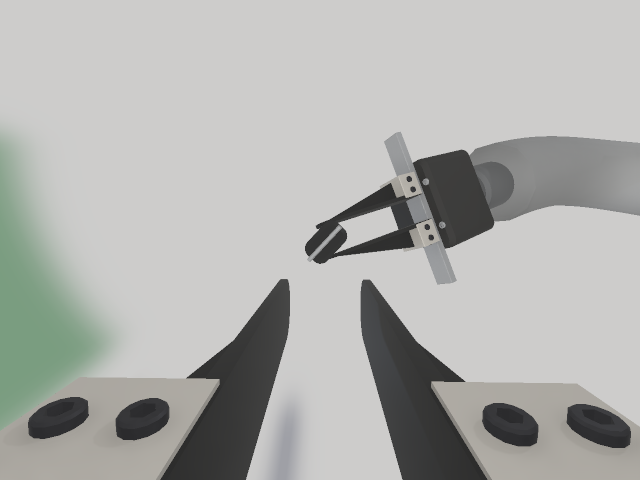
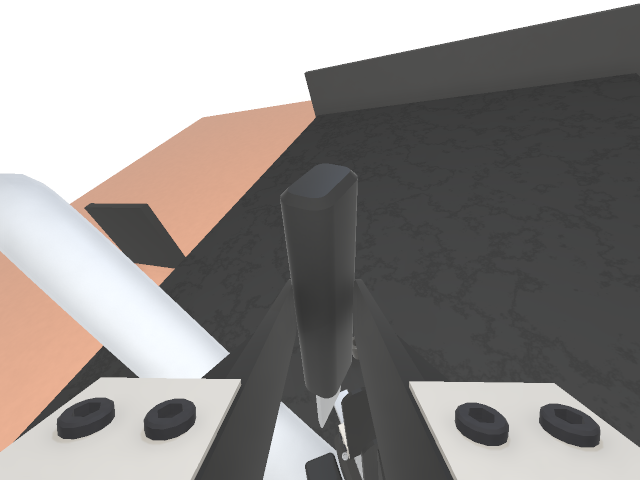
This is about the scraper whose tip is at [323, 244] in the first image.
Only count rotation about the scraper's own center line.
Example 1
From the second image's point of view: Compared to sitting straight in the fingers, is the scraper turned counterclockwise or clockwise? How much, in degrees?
clockwise, 27°

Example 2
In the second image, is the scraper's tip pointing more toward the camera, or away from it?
away

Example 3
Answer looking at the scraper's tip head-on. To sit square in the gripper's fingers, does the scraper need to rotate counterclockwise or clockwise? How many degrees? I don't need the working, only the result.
clockwise, 27°
